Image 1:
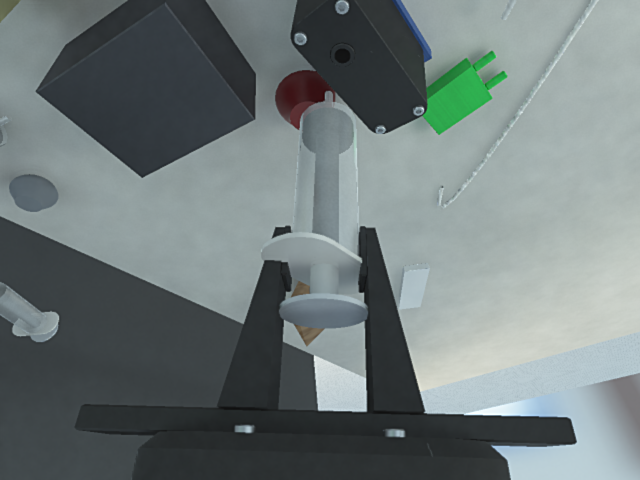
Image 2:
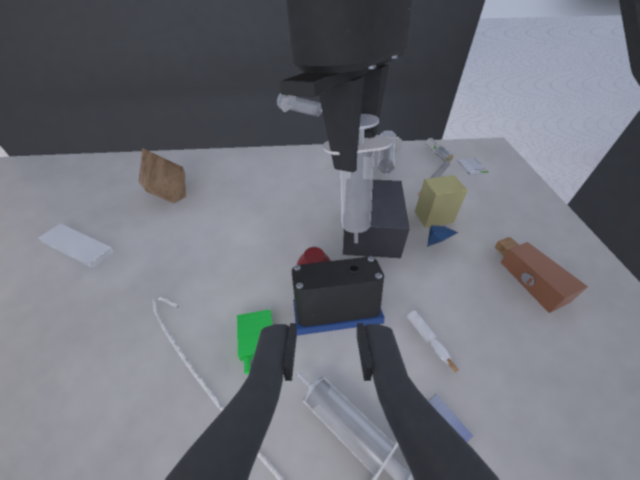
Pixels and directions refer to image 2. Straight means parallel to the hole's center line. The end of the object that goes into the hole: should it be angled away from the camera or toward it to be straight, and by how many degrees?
Toward the camera, 3°
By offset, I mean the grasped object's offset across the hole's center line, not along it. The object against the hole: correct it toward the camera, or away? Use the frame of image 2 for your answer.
toward the camera
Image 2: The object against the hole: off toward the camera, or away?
away
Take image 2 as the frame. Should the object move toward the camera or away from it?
toward
